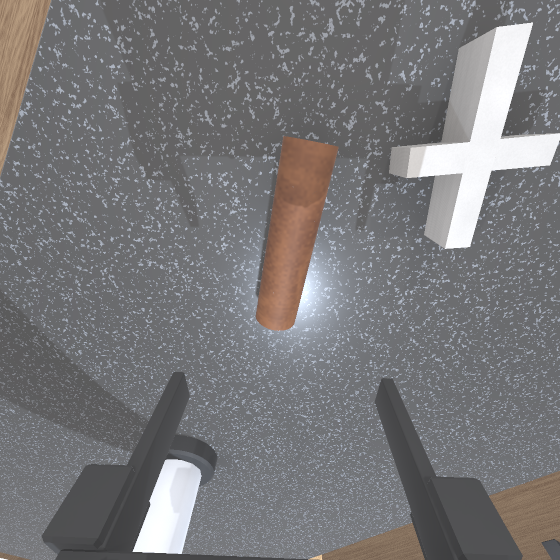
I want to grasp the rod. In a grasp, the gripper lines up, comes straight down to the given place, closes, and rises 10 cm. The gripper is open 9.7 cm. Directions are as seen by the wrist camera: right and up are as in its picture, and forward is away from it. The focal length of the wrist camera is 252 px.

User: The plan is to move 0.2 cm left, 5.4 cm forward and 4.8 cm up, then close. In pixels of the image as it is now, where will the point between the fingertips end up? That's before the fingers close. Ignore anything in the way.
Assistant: [278, 289]

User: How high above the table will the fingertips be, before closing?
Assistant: 2.5 cm

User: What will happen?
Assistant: It slips out of the fingers as they lift.

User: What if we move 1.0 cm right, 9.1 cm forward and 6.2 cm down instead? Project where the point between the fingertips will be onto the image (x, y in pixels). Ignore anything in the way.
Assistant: [292, 413]

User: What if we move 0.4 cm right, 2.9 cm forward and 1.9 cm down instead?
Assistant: [288, 398]

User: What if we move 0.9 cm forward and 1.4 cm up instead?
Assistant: [281, 354]

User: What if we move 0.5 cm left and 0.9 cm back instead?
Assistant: [272, 395]

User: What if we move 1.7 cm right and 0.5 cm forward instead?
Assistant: [314, 383]

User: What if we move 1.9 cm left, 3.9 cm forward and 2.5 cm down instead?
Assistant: [252, 399]

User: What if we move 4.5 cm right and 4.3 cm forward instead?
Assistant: [347, 360]

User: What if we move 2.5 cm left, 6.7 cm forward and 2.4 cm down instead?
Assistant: [249, 381]
